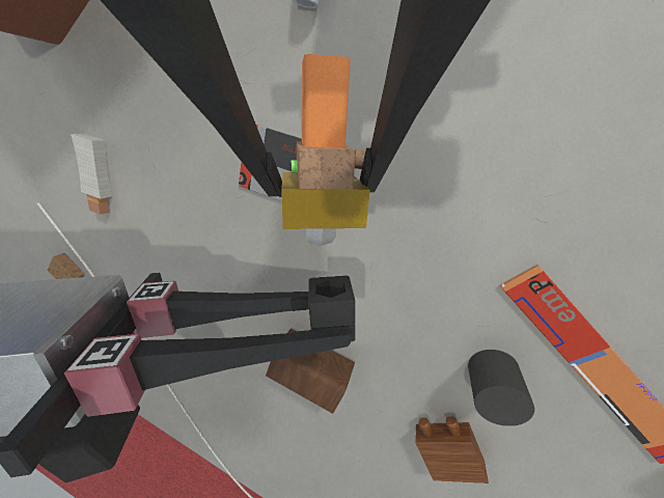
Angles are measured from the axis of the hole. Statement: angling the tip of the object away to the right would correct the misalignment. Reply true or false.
true
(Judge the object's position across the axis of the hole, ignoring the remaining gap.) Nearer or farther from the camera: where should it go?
nearer
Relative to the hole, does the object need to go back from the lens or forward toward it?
Forward toward the lens, 5.9 mm.
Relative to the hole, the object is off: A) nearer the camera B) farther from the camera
B
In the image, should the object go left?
No
